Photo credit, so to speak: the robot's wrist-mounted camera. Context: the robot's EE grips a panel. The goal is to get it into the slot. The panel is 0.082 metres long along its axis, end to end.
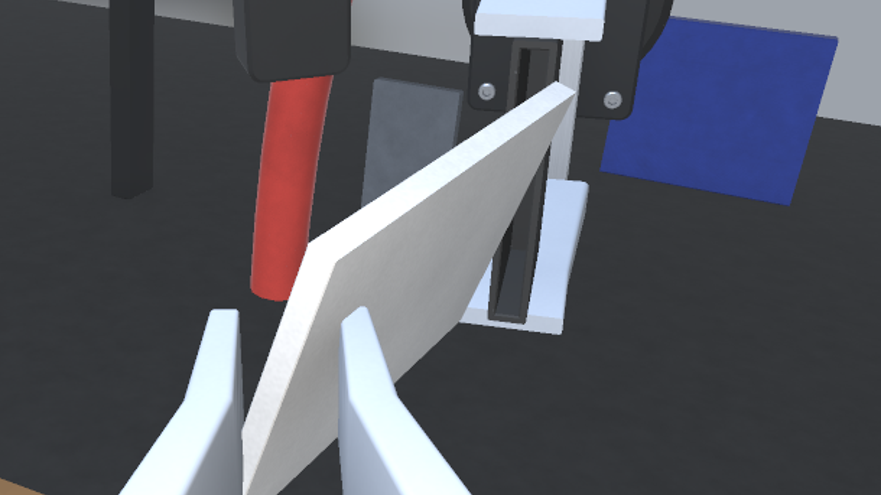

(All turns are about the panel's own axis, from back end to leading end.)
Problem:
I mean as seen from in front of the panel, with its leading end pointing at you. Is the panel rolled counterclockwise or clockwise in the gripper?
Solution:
counterclockwise
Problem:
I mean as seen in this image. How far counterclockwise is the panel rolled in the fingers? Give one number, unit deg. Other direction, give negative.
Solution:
-20
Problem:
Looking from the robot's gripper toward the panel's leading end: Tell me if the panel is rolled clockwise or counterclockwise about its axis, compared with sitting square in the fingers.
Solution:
clockwise
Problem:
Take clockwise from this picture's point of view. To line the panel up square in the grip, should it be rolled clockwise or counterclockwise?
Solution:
counterclockwise
